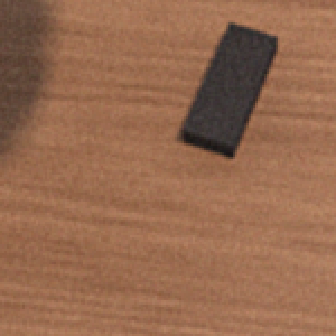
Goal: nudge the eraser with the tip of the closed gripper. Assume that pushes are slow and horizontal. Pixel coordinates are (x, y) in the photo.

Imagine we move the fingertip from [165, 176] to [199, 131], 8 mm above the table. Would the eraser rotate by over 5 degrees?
No.
